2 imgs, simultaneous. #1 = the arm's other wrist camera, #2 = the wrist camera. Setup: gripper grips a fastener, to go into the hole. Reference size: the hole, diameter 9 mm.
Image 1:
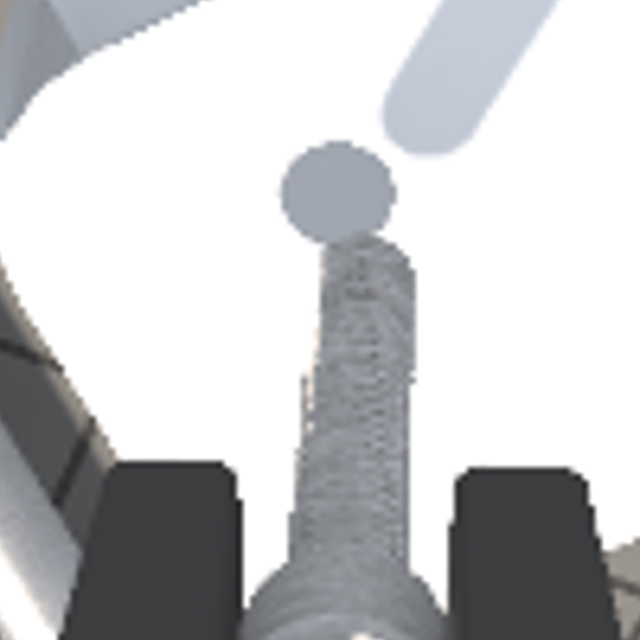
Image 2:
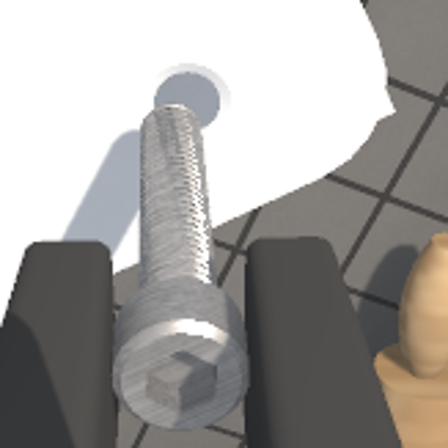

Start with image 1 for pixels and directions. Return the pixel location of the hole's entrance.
(337, 199)
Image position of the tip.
(363, 279)
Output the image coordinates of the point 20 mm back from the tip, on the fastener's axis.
(355, 422)
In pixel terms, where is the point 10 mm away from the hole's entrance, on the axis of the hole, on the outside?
(334, 262)
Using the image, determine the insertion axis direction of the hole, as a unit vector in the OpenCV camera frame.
[0.04, -0.61, 0.79]
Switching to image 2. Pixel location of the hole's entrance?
(187, 105)
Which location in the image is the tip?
(171, 130)
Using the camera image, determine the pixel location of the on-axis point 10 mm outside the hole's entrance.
(188, 138)
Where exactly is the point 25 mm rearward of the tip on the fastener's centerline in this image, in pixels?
(175, 230)
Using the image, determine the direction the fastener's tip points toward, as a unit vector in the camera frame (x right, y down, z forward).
[-0.03, -0.53, 0.84]
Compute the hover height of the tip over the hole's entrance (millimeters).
10.3
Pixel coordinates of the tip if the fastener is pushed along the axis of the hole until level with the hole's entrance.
(171, 97)
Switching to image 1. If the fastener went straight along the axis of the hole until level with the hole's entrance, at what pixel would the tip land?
(365, 214)
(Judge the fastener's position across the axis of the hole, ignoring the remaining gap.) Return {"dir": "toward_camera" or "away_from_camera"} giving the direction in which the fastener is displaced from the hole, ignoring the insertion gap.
{"dir": "away_from_camera"}
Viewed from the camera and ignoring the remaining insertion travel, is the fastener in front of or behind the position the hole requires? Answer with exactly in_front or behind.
behind
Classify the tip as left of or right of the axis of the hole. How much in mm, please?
2.2 mm right
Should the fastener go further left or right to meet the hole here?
left
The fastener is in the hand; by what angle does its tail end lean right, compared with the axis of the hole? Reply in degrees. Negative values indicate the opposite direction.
-1
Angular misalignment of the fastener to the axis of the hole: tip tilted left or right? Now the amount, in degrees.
1° right
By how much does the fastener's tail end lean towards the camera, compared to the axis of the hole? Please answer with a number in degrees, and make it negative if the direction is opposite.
0
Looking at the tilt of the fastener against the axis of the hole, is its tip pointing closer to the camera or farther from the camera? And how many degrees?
0°
